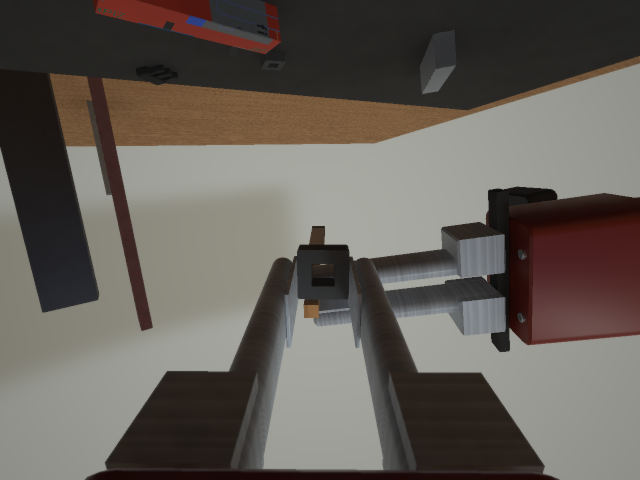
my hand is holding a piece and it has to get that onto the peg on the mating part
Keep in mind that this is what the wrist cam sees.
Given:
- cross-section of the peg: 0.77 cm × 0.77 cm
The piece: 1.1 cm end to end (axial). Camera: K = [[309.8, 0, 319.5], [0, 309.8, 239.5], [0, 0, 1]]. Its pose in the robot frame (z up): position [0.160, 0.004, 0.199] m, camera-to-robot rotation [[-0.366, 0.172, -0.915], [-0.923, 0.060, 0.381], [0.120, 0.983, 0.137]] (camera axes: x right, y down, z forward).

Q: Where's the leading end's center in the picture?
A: [323, 267]

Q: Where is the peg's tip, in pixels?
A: [311, 311]

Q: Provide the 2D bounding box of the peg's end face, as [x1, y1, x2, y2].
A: [303, 304, 318, 318]

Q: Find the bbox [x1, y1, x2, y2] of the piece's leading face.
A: [299, 244, 348, 290]

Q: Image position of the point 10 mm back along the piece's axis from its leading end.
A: [323, 274]

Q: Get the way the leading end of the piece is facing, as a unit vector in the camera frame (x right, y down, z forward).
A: [0.03, -0.23, 0.97]

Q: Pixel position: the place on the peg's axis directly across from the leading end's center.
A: [311, 312]

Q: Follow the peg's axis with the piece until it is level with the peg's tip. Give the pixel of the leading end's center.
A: [323, 267]

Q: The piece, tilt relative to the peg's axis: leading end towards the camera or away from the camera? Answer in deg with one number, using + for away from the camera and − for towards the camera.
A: +2

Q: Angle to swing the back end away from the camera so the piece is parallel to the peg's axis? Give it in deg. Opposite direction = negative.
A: +2

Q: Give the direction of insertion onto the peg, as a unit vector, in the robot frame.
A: [-0.93, 0.33, -0.13]

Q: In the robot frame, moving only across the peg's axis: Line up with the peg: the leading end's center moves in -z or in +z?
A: +z

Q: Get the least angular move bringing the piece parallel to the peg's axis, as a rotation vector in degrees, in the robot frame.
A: [-1, -2, 0]

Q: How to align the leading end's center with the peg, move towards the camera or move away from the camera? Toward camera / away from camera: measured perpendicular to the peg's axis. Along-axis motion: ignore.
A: Away

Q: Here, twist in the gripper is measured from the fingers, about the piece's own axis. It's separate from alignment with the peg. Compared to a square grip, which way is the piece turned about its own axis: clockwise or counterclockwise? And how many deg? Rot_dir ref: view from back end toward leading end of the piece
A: 0 deg

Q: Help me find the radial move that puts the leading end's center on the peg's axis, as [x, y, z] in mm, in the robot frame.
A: [0.2, 10.0, 23.7]

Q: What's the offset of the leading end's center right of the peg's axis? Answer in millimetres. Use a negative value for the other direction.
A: +4.9

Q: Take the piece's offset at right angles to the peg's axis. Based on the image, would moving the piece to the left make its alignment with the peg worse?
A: No
